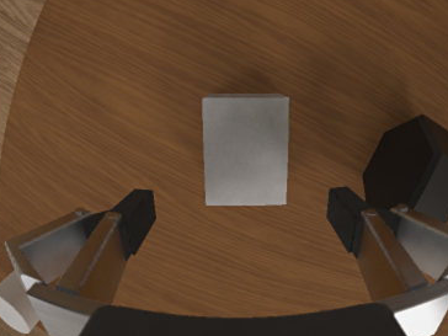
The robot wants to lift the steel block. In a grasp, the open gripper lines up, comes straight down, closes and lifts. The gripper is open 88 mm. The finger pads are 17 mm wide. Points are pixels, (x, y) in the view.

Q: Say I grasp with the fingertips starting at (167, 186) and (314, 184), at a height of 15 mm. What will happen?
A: It's held firmly, and lifts cleanly.
